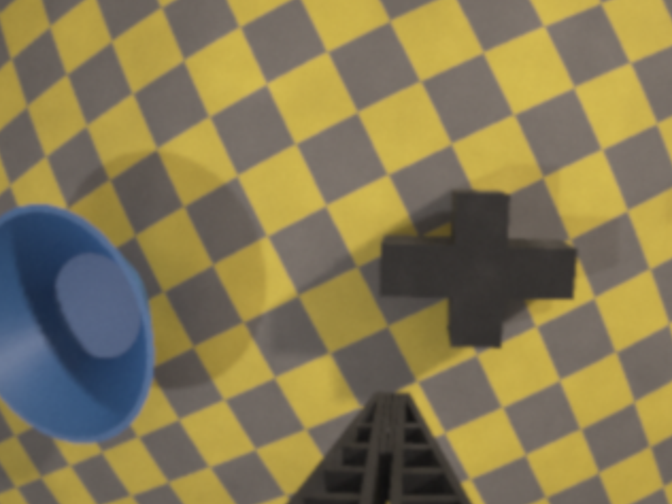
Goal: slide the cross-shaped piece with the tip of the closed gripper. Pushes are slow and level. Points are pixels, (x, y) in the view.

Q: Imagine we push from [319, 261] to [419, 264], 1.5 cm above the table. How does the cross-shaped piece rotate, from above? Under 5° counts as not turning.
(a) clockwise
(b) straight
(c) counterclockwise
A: b
